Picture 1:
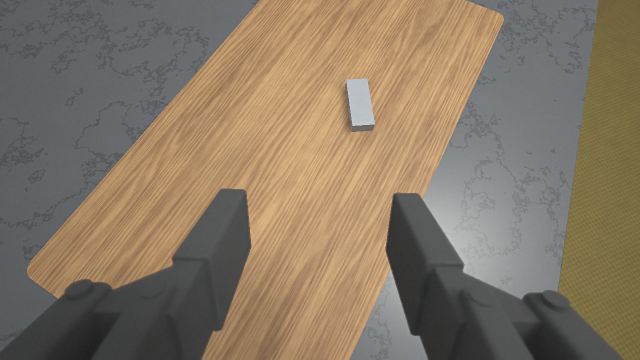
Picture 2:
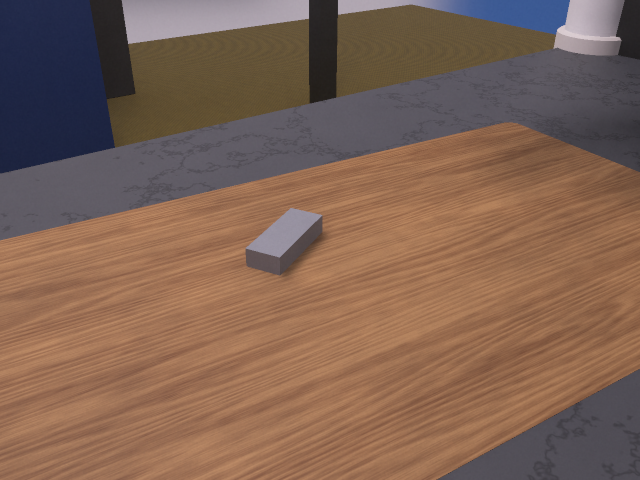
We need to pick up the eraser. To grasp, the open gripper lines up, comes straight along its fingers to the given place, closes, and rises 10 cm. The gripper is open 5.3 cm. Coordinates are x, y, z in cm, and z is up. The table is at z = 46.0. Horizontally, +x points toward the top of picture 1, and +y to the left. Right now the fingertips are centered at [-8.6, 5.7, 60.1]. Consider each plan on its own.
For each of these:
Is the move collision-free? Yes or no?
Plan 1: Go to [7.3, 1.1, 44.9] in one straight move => No
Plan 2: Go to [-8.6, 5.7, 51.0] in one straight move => Yes
